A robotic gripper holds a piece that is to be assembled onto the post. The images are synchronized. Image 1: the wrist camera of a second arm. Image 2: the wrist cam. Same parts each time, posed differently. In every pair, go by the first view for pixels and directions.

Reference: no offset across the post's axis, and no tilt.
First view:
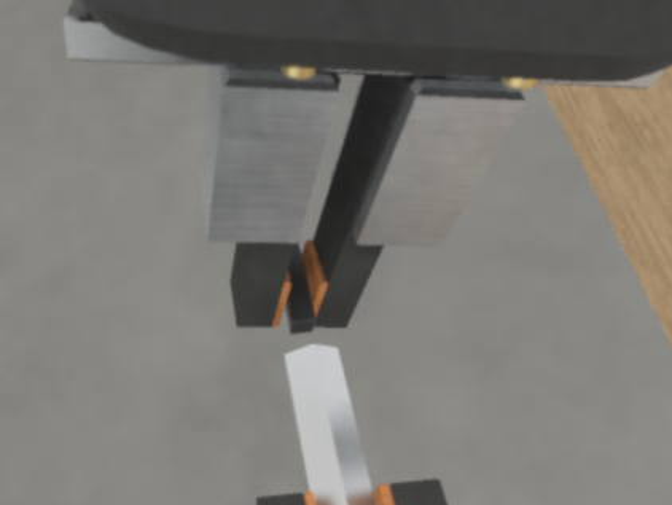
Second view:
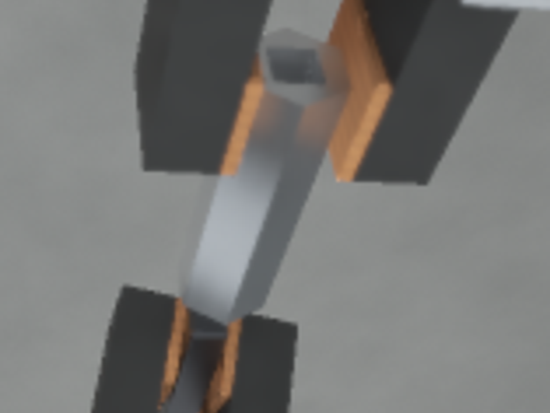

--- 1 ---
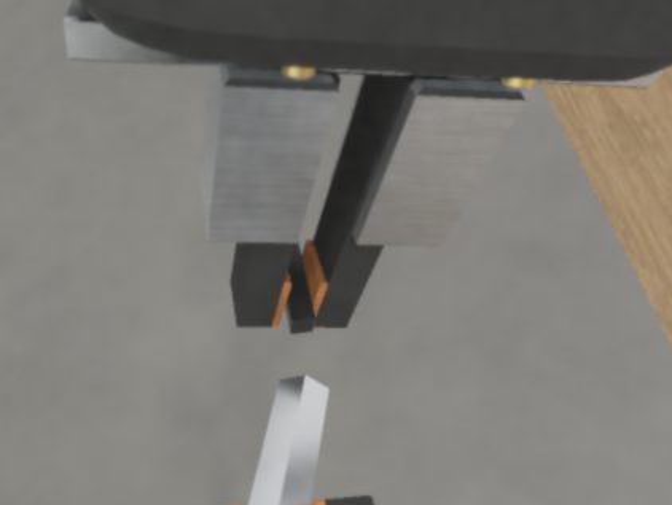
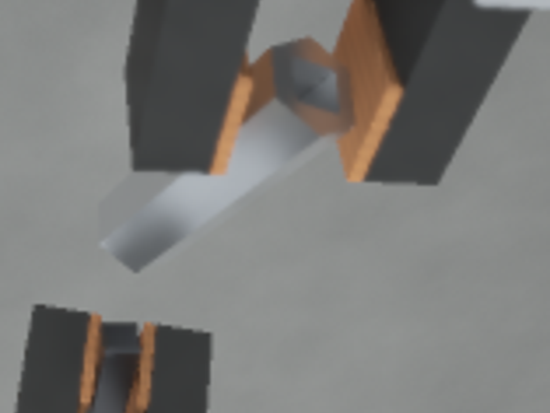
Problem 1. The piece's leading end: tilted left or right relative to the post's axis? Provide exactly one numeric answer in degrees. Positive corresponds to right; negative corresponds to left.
17
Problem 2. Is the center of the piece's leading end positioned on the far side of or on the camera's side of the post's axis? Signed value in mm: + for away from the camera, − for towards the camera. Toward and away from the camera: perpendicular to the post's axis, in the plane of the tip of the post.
10.4
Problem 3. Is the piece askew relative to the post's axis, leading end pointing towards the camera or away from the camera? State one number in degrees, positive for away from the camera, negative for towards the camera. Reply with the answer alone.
19
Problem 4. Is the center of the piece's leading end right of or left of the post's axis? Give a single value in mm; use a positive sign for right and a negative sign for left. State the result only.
-3.4
